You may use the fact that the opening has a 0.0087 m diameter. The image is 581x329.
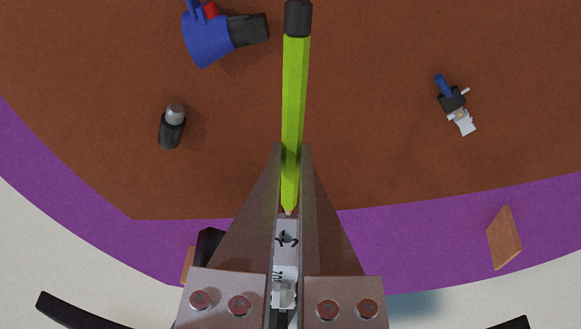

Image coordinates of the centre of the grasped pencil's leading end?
(288, 216)

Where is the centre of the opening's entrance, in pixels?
(286, 236)

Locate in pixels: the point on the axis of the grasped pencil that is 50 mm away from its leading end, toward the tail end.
(291, 143)

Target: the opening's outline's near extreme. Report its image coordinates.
(286, 243)

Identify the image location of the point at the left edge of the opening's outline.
(278, 235)

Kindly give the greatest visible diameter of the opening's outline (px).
15 px

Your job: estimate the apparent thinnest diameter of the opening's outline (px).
13 px

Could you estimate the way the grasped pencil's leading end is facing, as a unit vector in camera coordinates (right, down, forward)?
[-0.03, 0.69, 0.72]

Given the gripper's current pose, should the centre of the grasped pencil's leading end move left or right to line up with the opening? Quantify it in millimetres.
left, 0.4 mm

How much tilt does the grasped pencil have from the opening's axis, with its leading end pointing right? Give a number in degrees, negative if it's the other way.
0

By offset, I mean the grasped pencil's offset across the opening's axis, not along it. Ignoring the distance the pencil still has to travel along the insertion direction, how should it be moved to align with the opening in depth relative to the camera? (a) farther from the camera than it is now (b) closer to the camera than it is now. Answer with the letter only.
b
